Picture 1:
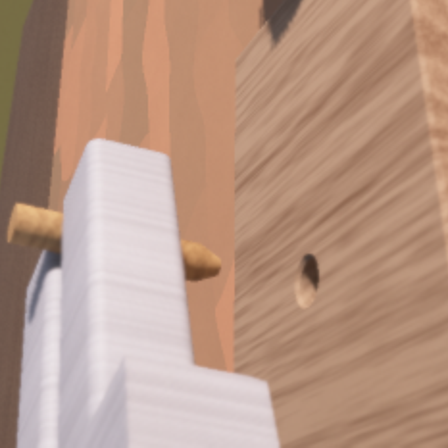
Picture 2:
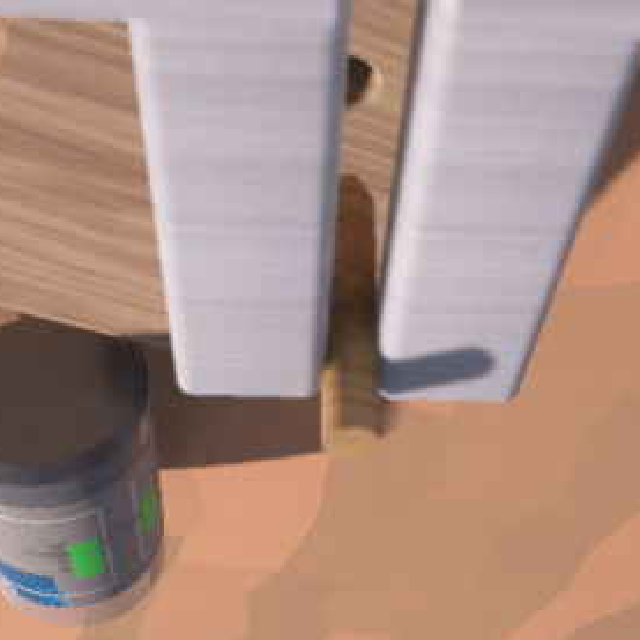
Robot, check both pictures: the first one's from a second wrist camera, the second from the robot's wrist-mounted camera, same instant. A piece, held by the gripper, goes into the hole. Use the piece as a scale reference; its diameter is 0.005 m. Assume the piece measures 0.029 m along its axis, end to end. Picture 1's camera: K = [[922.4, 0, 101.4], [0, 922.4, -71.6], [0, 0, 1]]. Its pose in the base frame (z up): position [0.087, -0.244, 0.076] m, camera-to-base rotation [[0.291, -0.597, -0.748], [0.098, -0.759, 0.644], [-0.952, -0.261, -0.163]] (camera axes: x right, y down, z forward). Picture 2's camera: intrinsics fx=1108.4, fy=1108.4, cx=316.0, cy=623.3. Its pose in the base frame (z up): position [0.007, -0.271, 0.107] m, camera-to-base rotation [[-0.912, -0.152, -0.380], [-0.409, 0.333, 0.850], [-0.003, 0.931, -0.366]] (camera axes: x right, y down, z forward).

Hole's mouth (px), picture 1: [306, 280]
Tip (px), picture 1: [217, 267]
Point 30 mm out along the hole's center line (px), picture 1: [100, 235]
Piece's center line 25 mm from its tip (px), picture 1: [40, 228]
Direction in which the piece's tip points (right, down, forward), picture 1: [0.95, 0.26, 0.16]
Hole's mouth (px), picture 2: [346, 84]
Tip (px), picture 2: [348, 181]
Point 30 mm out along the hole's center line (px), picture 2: [348, 333]
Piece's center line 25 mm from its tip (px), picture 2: [350, 406]
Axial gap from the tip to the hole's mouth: 13.3 mm
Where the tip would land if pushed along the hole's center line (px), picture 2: [347, 77]
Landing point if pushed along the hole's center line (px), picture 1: [307, 286]
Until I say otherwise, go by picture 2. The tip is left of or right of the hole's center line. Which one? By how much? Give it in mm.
Right, 0.2 mm
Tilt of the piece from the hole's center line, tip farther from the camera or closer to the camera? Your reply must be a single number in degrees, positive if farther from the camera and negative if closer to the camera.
0
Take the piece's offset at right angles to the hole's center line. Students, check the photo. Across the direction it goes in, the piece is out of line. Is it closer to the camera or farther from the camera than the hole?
Closer
